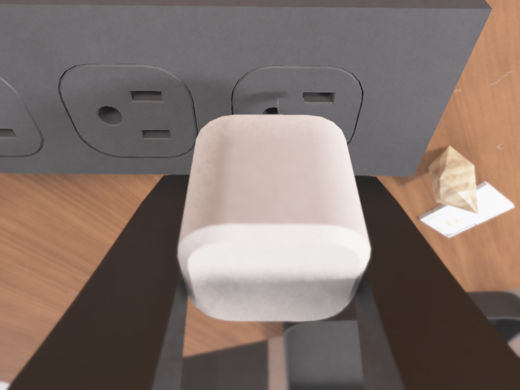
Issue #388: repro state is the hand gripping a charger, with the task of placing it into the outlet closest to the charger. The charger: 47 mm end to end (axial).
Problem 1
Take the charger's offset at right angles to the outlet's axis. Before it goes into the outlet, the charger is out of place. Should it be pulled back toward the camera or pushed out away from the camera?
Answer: Pushed out
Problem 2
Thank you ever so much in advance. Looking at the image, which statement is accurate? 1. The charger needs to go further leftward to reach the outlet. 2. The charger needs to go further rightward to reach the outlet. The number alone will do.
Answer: 2
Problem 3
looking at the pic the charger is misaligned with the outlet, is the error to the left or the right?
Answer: to the left
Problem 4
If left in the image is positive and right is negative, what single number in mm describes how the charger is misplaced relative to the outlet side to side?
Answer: +6.9 mm
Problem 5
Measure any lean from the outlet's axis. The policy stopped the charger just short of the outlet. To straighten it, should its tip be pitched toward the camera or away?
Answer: Its tip should be pitched toward the camera.
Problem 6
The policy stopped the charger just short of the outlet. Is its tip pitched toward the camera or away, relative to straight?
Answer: Its tip is pitched away from the camera.
